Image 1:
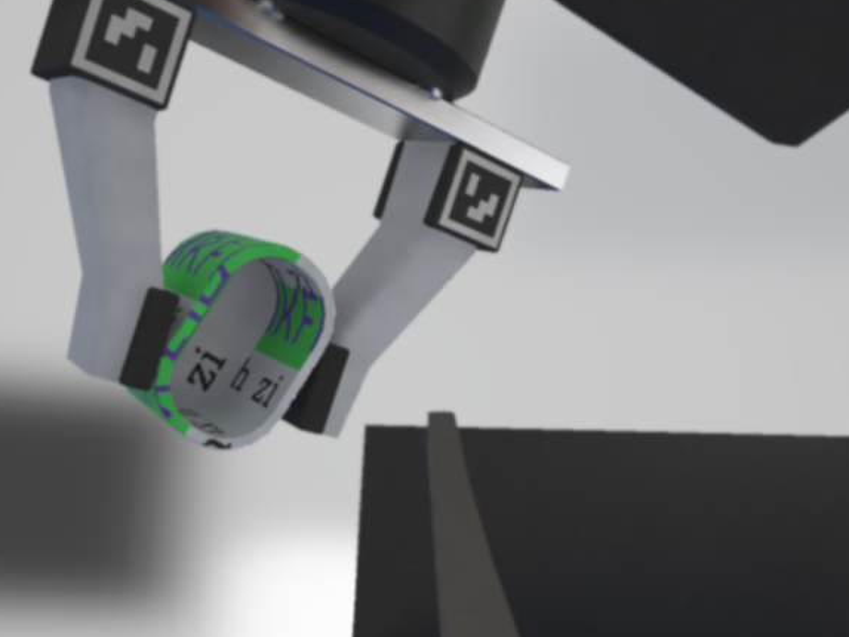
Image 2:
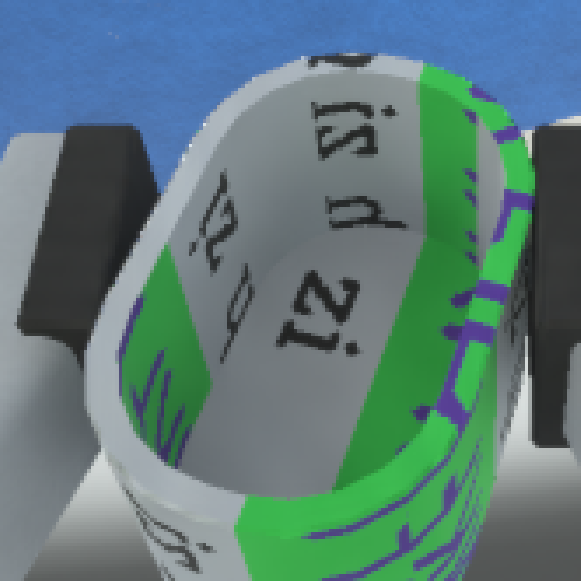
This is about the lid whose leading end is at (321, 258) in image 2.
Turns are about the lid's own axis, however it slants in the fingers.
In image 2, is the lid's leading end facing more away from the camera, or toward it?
Toward

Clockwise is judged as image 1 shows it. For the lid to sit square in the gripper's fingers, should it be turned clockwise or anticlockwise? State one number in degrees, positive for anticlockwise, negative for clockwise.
+16

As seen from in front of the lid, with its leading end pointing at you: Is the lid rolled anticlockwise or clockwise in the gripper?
Clockwise

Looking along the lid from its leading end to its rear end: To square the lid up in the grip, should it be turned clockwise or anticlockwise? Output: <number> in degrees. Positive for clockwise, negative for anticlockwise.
-16

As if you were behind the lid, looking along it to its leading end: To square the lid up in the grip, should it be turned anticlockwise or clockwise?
Clockwise
